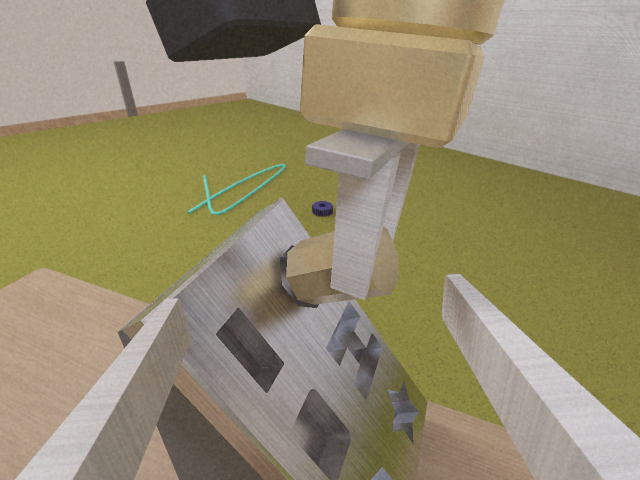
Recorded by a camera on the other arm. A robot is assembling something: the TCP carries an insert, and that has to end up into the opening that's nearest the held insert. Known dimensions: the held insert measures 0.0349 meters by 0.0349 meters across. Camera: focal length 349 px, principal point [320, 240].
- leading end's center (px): [307, 272]
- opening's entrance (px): [304, 276]
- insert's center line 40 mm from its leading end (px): [367, 259]
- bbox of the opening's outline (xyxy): [280, 245, 325, 307]
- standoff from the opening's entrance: 5 mm
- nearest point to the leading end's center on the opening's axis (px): [310, 273]

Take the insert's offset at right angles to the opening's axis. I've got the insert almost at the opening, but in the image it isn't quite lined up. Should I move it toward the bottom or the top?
bottom

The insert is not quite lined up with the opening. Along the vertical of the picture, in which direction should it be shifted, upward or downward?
Downward

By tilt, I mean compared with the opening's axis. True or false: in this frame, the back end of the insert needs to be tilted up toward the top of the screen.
True

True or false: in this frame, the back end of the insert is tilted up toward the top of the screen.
False
